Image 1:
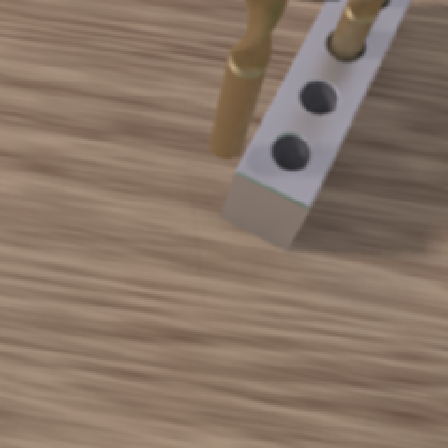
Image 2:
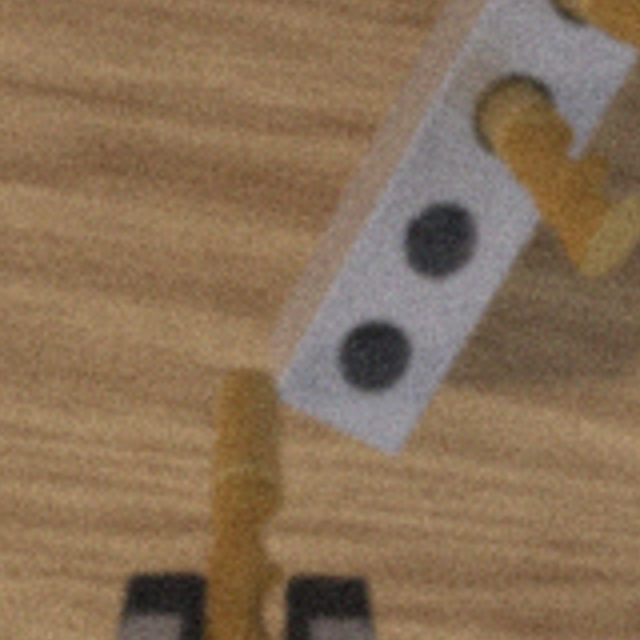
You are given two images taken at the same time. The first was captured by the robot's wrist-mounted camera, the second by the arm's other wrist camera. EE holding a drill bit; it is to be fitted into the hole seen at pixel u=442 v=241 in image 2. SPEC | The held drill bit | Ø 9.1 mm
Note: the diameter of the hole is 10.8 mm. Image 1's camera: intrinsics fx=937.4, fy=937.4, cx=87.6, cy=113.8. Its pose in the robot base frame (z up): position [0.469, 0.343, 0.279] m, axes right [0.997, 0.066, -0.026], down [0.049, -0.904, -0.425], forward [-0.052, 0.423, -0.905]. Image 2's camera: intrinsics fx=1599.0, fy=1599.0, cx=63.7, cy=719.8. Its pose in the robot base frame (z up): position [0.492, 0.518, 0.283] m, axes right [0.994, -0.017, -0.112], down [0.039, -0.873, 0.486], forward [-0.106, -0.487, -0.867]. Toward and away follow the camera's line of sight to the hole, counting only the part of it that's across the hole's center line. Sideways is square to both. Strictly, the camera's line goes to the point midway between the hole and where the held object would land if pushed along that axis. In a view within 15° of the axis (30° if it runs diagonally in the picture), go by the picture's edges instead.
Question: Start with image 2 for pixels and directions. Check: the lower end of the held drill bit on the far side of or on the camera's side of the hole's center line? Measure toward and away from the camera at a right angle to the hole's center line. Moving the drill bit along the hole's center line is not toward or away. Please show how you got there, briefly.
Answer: Image 2: leading end at [248, 394], hole at [442, 241]
Image 1: leading end at [225, 145], hole at [319, 96]
Let g be the gap along the axis, d the offset away from image 2's camera, and s the offset to the right in image 2
s ≈ -31.1 mm
In image 2 it looks 8.1 mm out along the axis: 0.24 g + 0.94 d + 0.25 s = 8.1
In image 1 it looks -21.5 mm out along the axis: 0.48 g - 0.72 d + 0.5 s = -21.5
Solving: g = 9.4 mm, d = 14.5 mm
=> far side

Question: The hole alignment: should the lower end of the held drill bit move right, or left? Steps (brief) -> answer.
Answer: Leading end at [248, 394], hole at [442, 241]
Gap along the axis ≈ 9.5 mm
Pushed straight in, it lands at [249, 375]
Its miss has a component of 210.5 px left
Scale that way ≈ 6.77 px/mm
Offset = 210.5 / 6.77 = 31.1 mm
=> right

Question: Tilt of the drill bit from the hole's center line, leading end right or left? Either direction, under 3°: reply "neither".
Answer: neither

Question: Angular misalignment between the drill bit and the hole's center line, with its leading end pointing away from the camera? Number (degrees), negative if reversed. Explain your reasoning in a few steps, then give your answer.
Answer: If it were straight, the drill bit would be seen about 18° from end-on
It's seen about 16° from end-on
Its back end leans 18 - 16 = 2° towards the camera, so its leading end points away from the camera
=> 2
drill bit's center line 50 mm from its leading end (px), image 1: [251, 48]
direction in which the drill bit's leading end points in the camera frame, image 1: [0.02, 0.45, 0.89]
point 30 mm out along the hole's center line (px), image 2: [463, 293]
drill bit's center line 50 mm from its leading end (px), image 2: [247, 508]
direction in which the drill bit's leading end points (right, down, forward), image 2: [0.11, -0.46, 0.88]
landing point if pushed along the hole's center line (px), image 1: [221, 159]

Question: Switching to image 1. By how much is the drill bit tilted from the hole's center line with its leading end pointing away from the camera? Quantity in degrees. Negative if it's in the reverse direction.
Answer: -2

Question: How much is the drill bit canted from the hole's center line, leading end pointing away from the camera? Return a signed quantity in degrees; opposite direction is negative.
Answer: -2
